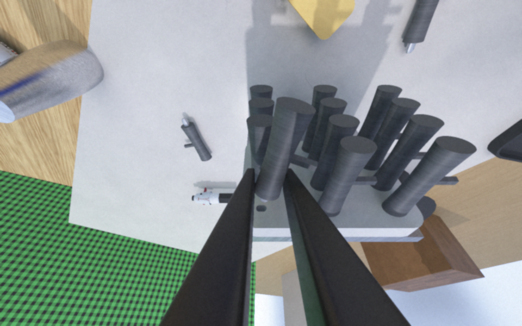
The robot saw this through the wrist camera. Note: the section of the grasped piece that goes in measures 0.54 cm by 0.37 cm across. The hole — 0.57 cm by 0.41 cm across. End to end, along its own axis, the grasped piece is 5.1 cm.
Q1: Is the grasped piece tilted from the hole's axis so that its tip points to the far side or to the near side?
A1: Near side
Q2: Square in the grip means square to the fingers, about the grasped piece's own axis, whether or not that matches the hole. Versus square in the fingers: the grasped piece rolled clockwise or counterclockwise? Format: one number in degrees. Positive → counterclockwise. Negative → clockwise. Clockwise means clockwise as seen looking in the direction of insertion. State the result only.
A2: -17
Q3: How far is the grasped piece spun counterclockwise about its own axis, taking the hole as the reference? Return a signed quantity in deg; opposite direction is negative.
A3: -17
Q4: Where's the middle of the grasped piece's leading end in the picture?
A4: (263, 200)
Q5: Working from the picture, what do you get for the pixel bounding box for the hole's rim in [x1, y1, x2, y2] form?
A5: [256, 205, 266, 211]
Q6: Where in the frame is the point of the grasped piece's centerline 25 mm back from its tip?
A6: (275, 164)
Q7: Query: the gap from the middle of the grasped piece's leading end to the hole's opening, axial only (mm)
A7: 8.5 mm
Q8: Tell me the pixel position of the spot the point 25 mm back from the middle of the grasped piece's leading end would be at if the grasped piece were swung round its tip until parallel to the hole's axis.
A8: (264, 165)
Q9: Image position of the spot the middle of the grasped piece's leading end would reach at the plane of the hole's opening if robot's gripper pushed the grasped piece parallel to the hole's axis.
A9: (263, 209)
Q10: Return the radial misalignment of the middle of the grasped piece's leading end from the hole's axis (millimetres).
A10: 1.2 mm
